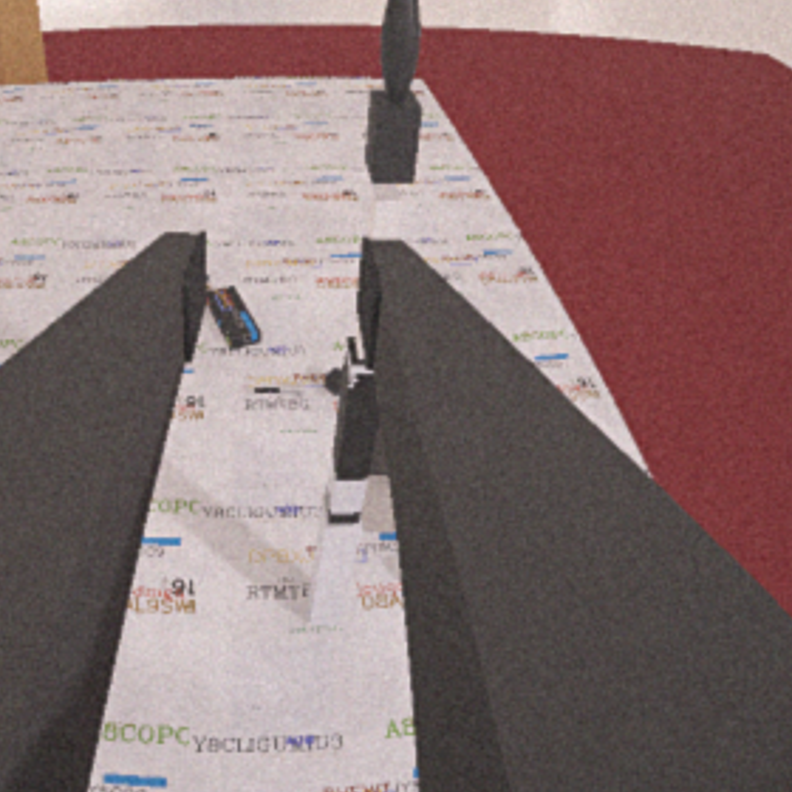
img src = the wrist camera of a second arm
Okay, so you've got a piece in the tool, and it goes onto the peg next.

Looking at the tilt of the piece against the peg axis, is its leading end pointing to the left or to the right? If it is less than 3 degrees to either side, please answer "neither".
neither
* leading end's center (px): [388, 171]
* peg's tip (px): [386, 192]
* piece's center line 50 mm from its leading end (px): [402, 11]
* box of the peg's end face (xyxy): [372, 184, 401, 200]
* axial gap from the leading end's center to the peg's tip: 7.2 mm
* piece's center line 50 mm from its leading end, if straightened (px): [402, 11]
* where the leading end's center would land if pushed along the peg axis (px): [386, 192]
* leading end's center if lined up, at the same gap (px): [388, 171]
